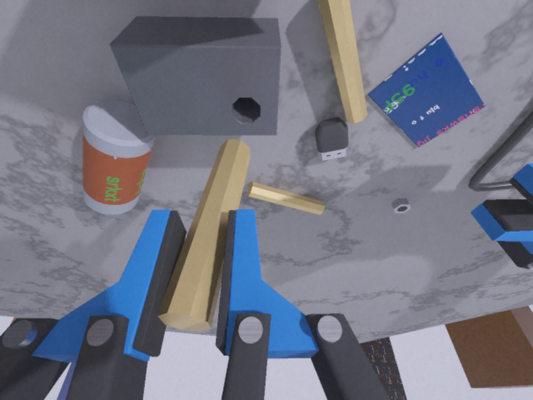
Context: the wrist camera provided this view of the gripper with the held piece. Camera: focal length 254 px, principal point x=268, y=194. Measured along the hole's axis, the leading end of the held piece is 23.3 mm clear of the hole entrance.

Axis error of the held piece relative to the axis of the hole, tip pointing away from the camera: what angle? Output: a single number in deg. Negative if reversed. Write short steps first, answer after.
If it were straight, the held piece would be seen about 41° from end-on
It's seen about 39° from end-on
Its back end leans 41 - 39 = 2° toward the camera, so its tip points away from the camera
Answer: 2

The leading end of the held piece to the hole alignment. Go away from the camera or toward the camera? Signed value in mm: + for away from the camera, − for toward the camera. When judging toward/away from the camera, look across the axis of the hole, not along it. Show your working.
Tip at x=235, y=151, hole at x=246, y=111
Gap along the axis ≈ 23.3 mm
Pushed straight in, it lands at x=238, y=117
Its miss has a component of 7.6 px away from the camera
Scale that way ≈ 1.93 px/mm
Offset = 7.6 / 1.93 = 3.9 mm
Answer: -3.9

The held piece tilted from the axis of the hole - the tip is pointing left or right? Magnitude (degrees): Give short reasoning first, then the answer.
Tip at x=235, y=151
50 mm back along its center line: x=201, y=265
If it were straight, that would be at x=223, y=271
The difference has a component of 22.3 px left
At about 3.76 px/mm, that's 22.3 / 3.76 = 5.9 mm
Its back end leans asin(5.9 / 50) = 7° that way, so its tip points right
Answer: right, 7°
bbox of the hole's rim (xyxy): [231, 97, 260, 123]
